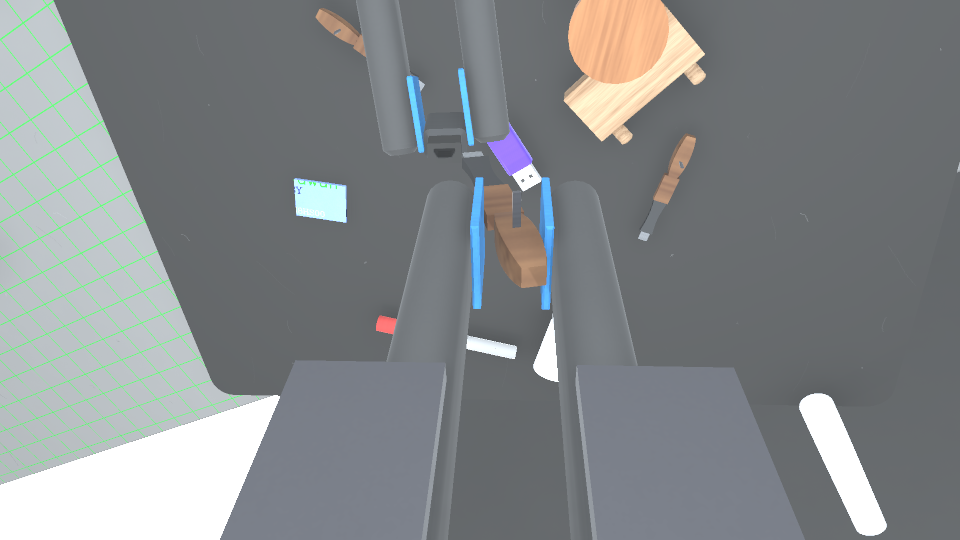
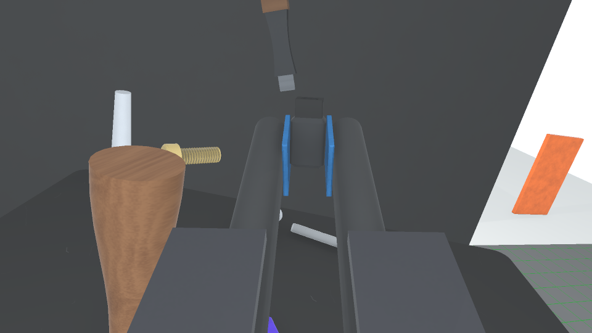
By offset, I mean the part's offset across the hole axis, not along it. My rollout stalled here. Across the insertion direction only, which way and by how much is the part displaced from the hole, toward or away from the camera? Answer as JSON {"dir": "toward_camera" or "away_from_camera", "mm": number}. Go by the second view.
{"dir": "away_from_camera", "mm": 0.8}
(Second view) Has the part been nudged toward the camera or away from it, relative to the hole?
Away from it
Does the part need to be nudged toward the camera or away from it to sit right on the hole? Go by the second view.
Toward it
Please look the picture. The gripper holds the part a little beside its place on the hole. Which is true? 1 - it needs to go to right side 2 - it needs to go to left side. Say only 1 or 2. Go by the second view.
1
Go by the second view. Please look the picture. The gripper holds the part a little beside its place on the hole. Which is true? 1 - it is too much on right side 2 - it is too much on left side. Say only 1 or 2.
2
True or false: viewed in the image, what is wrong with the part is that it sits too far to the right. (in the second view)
False
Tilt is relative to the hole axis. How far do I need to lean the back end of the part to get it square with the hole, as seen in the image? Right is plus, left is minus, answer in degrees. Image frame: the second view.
10°
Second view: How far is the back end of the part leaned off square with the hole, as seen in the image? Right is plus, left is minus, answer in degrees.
-10°
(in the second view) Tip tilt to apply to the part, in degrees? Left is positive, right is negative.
+10°
